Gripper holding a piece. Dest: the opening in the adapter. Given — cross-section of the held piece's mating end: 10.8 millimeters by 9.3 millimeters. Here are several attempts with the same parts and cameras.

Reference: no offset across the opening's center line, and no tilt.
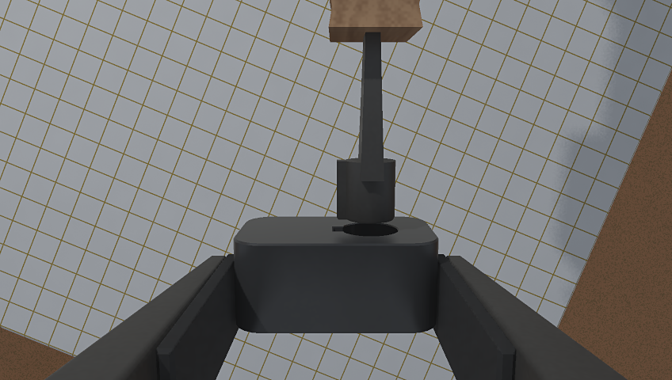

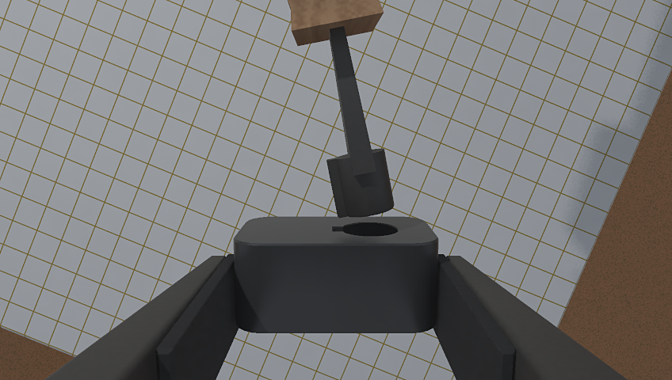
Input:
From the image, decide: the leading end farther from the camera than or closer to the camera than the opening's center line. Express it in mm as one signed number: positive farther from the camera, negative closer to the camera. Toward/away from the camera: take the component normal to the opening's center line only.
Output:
0
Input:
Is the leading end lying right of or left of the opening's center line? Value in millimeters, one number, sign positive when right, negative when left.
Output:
0
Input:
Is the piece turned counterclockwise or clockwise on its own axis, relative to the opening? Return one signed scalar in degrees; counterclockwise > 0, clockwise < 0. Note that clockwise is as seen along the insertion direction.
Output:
1.4
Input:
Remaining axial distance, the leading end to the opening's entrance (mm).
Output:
3 mm

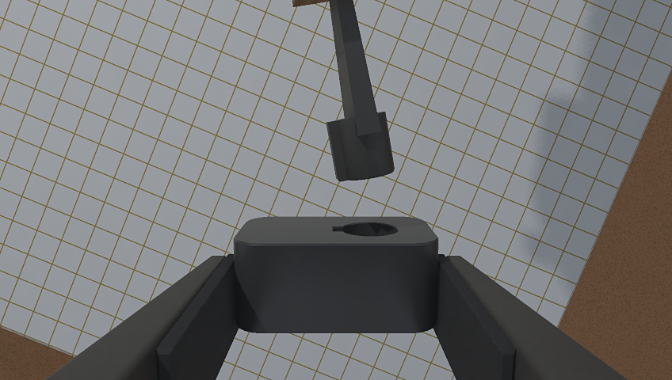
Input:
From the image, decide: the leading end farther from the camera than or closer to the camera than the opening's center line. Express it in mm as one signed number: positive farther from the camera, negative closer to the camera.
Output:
0
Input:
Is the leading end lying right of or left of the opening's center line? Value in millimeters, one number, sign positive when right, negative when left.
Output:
0
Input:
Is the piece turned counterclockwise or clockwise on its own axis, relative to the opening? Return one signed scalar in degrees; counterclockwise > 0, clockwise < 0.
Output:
8.4
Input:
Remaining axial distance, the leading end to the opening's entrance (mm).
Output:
10 mm

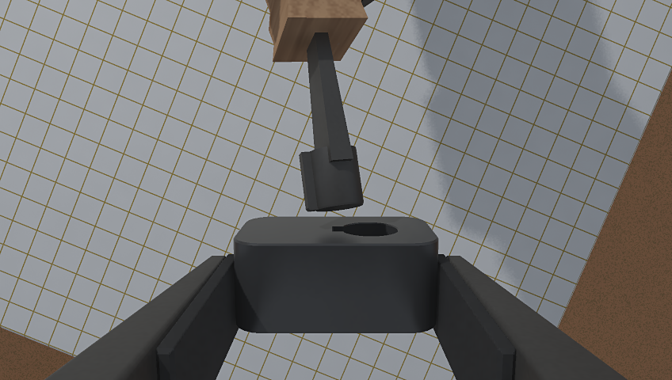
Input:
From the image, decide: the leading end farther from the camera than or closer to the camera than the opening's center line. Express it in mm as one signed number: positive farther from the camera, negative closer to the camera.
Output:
0
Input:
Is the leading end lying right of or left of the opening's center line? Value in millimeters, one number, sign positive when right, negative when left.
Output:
-6
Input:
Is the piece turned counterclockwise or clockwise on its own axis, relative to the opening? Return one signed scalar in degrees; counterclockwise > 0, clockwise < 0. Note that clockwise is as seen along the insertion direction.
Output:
16.3
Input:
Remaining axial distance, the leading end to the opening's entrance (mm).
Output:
4 mm

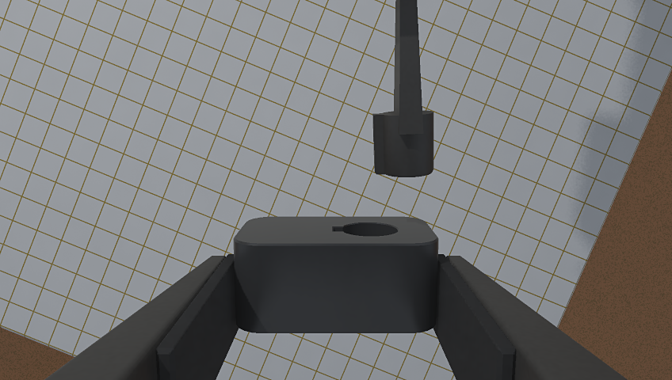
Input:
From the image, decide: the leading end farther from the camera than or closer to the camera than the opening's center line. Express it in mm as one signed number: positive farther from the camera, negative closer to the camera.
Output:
1
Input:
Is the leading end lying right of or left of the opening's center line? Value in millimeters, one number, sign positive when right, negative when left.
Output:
7
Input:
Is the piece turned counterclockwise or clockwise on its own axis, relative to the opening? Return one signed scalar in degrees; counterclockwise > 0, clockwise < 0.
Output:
-1.7
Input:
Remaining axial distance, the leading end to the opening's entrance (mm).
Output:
11 mm

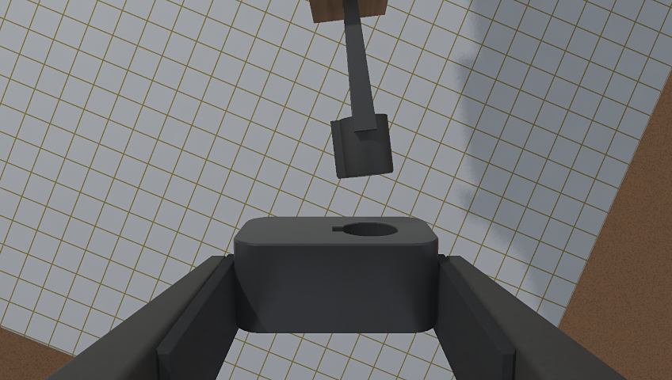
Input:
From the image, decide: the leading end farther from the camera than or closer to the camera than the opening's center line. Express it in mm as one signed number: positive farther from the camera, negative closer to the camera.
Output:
2
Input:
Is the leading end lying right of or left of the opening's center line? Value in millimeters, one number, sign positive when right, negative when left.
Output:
0
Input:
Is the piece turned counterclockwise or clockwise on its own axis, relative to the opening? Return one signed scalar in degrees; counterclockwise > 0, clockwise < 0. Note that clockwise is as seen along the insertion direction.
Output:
-0.8
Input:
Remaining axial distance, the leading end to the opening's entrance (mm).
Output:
10 mm
